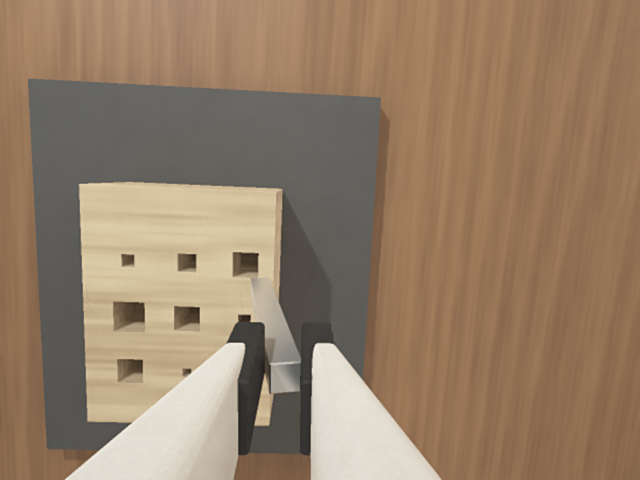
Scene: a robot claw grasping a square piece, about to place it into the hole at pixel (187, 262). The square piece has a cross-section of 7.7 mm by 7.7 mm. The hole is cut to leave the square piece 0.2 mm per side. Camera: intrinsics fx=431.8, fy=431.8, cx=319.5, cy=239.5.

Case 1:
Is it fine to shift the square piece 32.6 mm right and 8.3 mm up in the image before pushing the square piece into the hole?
No. That move goes the wrong way. Tilt the square piece's rear end 10.0 deg left, pivoting on its tip. Move the square piece 32.6 mm left and 8.3 mm up in the image. Then push it straight in.
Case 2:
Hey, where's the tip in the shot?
(259, 286)
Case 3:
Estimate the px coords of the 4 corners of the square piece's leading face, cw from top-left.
(250, 277), (268, 277), (268, 294), (250, 295)
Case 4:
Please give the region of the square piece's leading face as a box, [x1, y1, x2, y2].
[250, 277, 268, 295]
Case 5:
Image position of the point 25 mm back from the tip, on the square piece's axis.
(264, 304)
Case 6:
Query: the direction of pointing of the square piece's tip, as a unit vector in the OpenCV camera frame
[-0.21, -0.16, 0.97]
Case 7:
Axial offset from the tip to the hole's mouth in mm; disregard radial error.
10.0 mm
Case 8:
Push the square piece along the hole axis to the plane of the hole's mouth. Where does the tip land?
(261, 280)
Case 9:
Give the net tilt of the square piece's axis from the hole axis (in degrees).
10.1 deg
